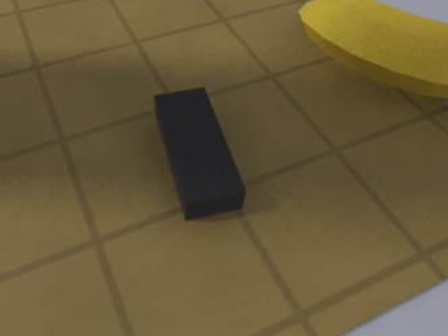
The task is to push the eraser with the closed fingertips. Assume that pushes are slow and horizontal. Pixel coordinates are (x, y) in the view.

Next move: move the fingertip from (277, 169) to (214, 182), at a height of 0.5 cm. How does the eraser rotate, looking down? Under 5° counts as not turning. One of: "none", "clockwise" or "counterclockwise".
clockwise
